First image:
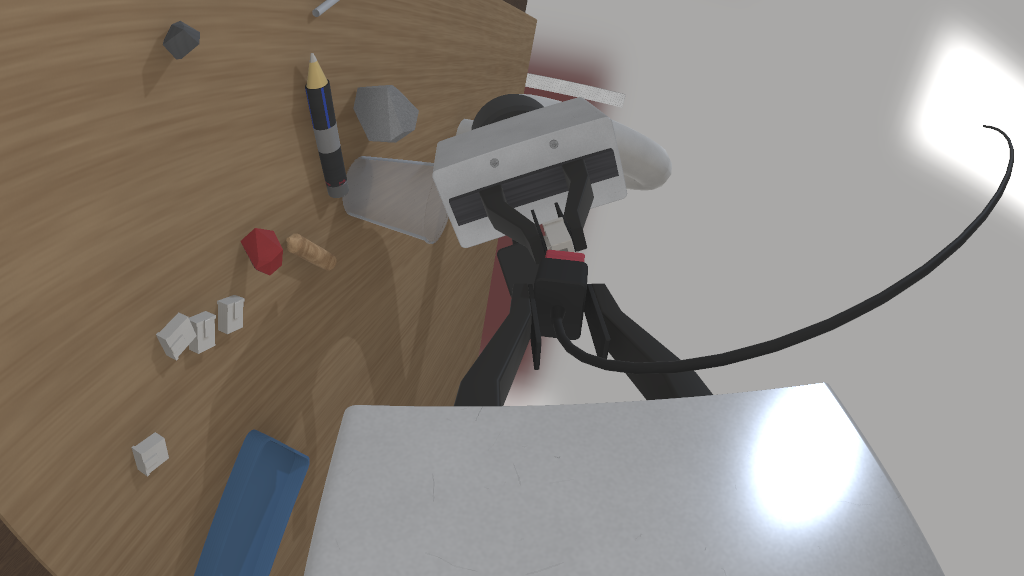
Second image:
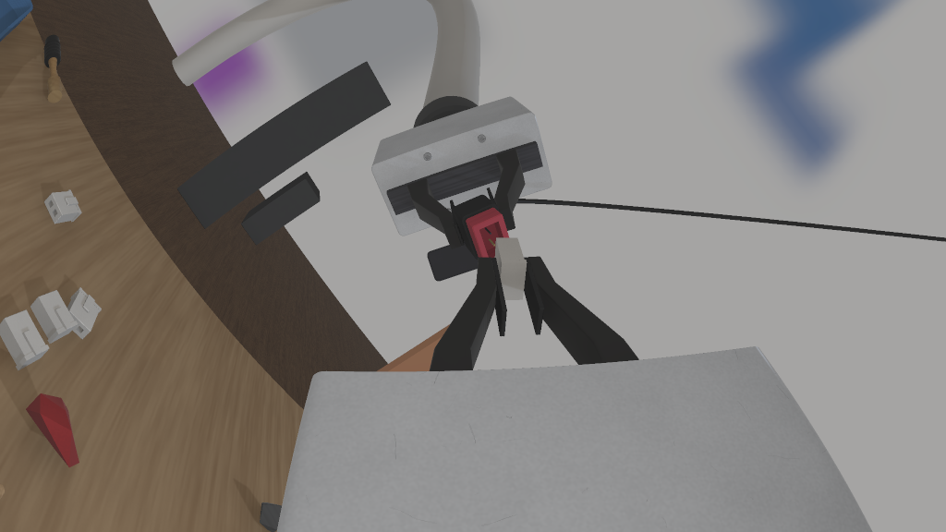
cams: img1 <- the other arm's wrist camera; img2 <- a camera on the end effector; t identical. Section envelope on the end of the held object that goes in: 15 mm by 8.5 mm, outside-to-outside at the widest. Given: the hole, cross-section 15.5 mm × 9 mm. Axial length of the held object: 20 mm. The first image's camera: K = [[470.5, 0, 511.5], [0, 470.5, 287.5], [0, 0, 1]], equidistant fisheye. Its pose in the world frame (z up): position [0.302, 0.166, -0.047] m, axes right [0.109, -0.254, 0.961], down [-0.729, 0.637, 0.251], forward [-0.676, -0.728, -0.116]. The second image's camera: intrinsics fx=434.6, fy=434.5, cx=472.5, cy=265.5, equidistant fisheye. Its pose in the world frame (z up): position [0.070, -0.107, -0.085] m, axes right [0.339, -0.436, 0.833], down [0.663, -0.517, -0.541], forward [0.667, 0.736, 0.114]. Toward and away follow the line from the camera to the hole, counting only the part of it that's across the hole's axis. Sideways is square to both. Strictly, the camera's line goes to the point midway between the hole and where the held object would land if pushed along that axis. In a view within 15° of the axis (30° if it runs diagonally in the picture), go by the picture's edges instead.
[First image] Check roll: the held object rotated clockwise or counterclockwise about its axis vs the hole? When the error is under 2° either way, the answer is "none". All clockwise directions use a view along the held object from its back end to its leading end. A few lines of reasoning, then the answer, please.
Across its leading end, its midline runs from [555, 261] to [576, 255]
Matched to the hole, that would run from [555, 258] to [576, 258]
So it's rolled about 18° clockwise
=> clockwise
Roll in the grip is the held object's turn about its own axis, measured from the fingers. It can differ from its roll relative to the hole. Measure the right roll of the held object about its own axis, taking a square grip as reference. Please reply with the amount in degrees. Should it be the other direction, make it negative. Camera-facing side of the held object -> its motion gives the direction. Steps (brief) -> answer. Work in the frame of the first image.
Across its leading end, its midline runs from [555, 261] to [576, 255]
Square in the fingers, that would run from [555, 261] to [576, 255]
So it's rolled about 0°
=> 0
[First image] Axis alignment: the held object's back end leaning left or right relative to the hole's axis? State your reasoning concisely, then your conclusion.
Leading end at [565, 258]
10 mm back along its center line: [561, 246]
If it were straight, that would be at [567, 247]
The difference has a component of 6.6 px left
At about 2.39 px/mm, that's 6.6 / 2.39 = 2.8 mm
Its back end leans asin(2.8 / 10) = 16° that way, so its leading end points right
=> left
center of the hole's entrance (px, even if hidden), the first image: [563, 275]
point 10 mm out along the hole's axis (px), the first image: [565, 262]
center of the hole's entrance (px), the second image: [493, 240]
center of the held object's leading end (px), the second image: [505, 253]
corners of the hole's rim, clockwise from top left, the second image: [479, 229], [498, 221], [507, 251], [489, 259]
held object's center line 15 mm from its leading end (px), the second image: [510, 274]
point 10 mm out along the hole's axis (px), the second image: [502, 250]
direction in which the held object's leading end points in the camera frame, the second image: [-0.07, -0.54, 0.84]
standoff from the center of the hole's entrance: 13.3 mm
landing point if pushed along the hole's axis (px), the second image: [493, 241]
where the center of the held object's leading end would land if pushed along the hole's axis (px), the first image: [563, 275]
